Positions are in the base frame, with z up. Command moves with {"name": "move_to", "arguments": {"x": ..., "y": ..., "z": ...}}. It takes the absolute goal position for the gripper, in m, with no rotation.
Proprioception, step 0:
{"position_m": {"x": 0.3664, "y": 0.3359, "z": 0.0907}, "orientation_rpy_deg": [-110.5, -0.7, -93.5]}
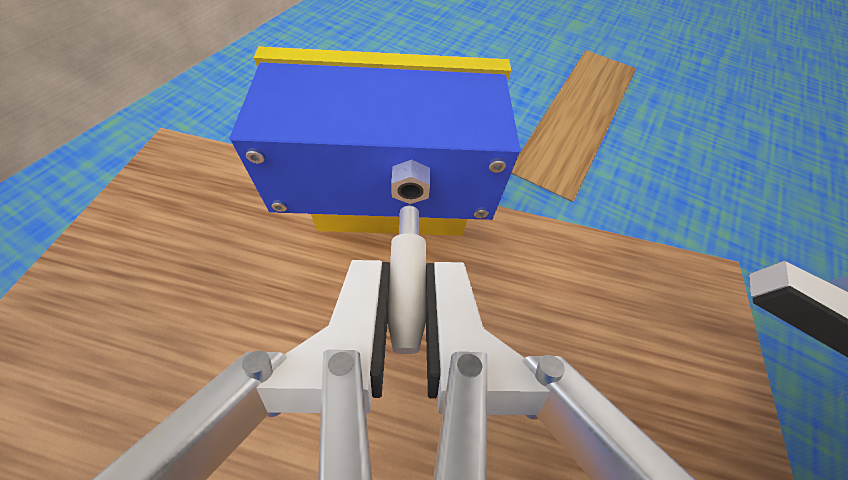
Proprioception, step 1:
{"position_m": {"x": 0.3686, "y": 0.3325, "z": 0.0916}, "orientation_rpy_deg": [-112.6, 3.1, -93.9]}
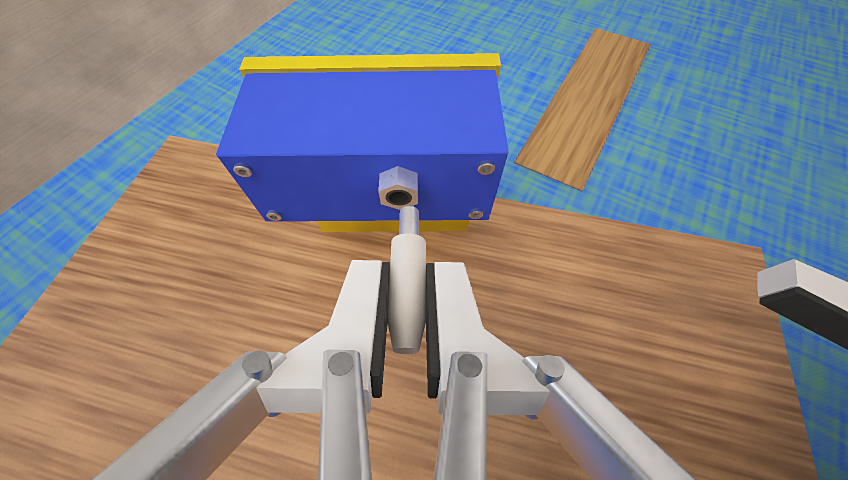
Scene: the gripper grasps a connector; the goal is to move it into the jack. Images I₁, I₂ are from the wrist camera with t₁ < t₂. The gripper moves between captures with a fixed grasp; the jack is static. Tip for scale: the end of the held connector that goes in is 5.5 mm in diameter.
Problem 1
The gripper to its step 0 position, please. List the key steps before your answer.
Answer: Now at {"x": 0.3686, "y": 0.3325, "z": 0.0916}
Move by {"x": -0.0022, "y": 0.0034, "z": -0.0009}
x: 0.3686 - 0.0022 = 0.3664
y: 0.3325 + 0.0034 = 0.3359
z: 0.0916 - 0.0009 = 0.0907
So: {"name": "move_to", "arguments": {"x": 0.3664, "y": 0.3359, "z": 0.0907}}
